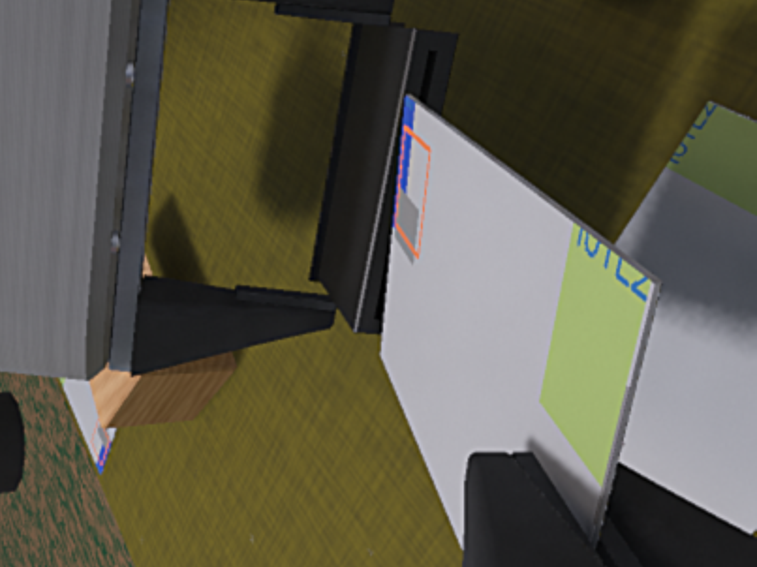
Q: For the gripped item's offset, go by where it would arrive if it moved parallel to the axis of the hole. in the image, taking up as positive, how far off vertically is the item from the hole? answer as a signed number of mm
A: -7.1 mm

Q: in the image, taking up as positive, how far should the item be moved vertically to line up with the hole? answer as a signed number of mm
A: +7.1 mm

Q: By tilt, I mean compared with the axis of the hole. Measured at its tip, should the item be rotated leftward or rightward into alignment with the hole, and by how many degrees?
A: Leftward, 4.7°

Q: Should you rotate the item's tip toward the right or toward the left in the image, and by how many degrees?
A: Toward the left, 4.7°

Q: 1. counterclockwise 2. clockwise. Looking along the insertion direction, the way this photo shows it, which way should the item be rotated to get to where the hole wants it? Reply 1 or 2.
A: 2

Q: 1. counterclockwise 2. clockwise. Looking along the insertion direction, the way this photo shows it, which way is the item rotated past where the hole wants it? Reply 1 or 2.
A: 1

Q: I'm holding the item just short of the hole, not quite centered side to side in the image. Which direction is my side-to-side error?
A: Leftward.

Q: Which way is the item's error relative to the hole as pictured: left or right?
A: Left

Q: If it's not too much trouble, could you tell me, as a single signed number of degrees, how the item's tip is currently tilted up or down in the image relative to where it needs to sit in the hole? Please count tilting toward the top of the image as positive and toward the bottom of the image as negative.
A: +4.2°
